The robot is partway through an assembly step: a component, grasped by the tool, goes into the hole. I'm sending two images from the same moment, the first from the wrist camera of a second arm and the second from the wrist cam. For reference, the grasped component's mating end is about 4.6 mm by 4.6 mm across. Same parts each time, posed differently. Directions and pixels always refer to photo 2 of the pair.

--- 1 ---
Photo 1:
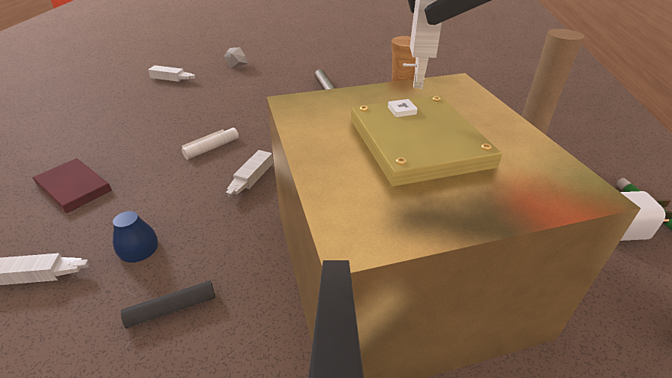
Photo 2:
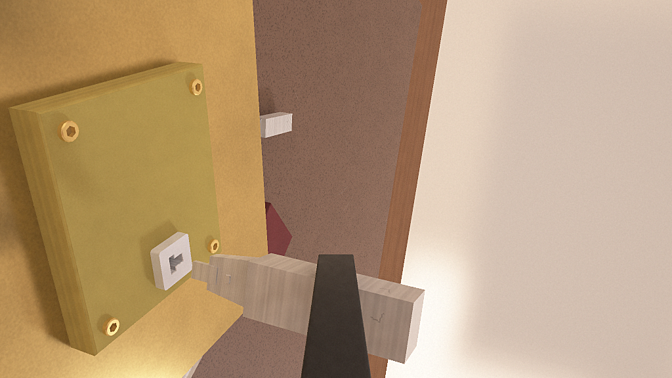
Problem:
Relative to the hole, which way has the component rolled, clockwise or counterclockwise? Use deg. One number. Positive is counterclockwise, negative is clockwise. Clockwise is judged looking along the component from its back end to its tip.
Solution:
-18
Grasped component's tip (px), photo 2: [196, 267]
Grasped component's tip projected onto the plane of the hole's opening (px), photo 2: [162, 258]

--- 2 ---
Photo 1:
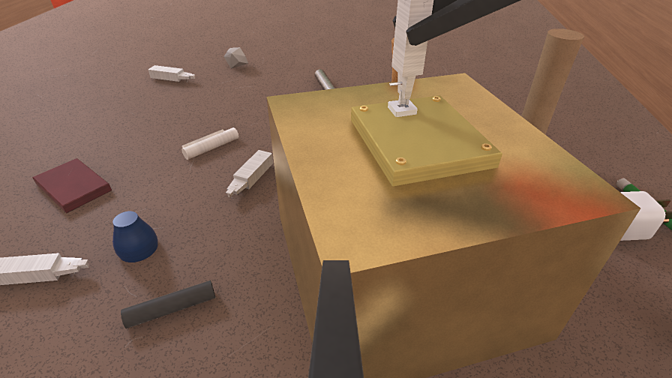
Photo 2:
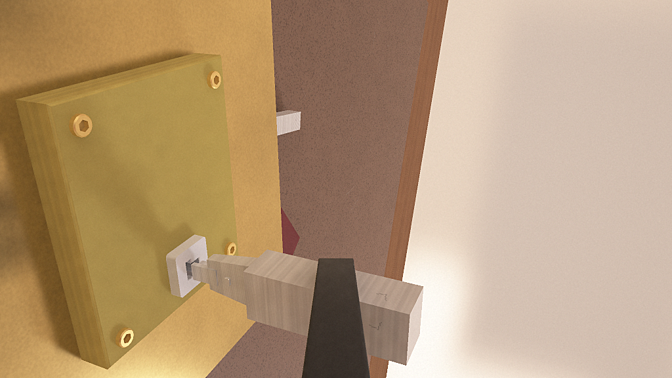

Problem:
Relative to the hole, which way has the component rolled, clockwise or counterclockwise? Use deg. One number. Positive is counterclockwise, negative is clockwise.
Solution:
0
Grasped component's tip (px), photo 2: [197, 267]
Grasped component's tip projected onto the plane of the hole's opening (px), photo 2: [193, 266]

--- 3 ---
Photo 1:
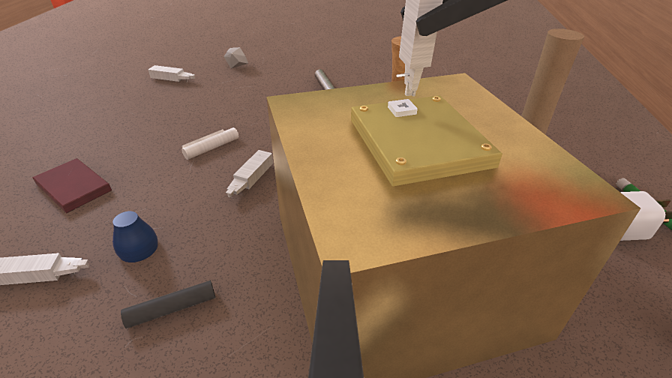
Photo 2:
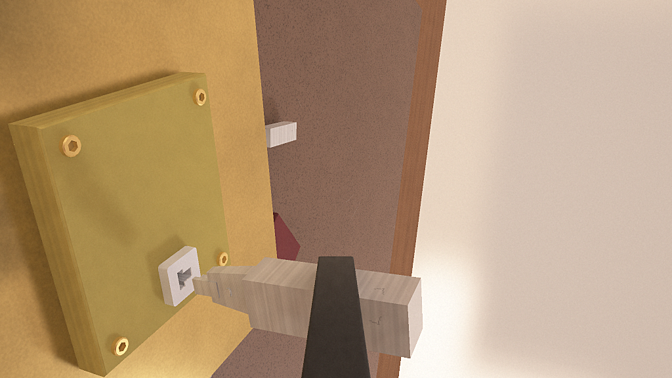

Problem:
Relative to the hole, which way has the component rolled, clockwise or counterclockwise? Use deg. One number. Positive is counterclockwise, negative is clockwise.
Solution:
0
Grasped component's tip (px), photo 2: [198, 281]
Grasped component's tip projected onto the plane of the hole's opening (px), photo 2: [178, 277]

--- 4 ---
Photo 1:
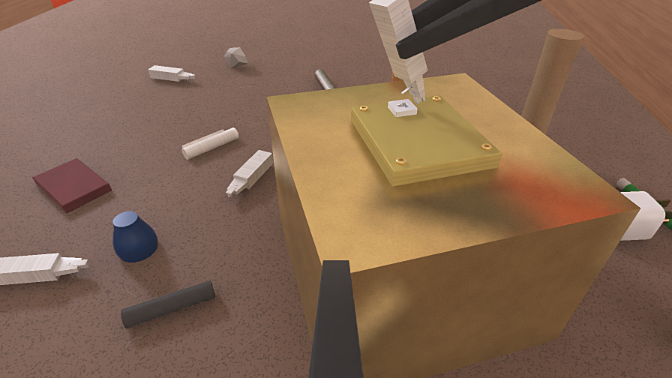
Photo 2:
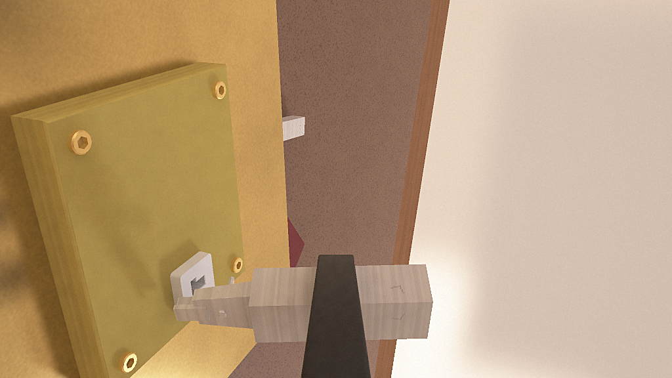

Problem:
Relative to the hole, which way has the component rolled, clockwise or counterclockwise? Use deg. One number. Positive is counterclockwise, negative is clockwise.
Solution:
+16
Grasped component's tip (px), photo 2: [177, 307]
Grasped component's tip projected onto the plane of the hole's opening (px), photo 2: [173, 306]

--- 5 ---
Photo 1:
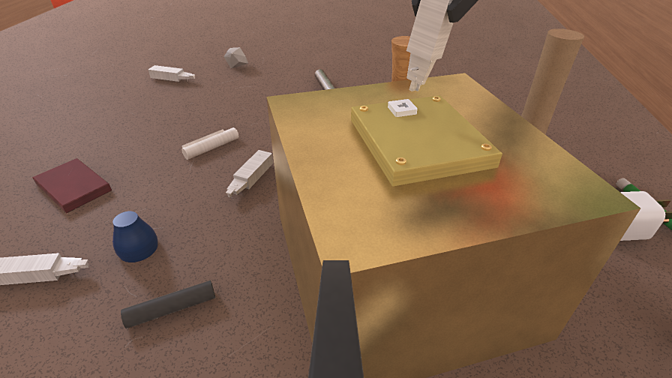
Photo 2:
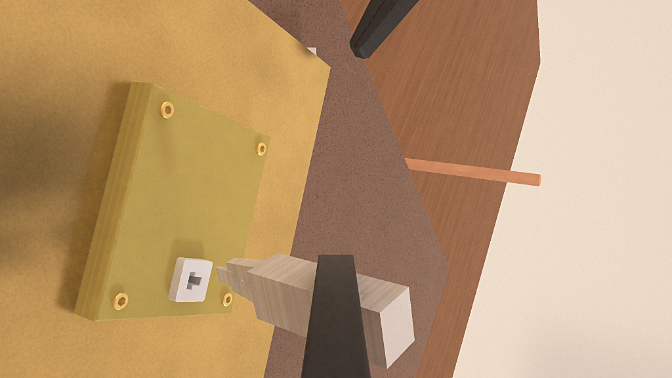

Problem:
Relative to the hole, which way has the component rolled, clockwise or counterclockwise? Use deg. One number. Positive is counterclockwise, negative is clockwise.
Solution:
+31
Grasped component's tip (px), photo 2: [223, 271]
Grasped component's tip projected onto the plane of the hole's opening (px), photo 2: [194, 262]
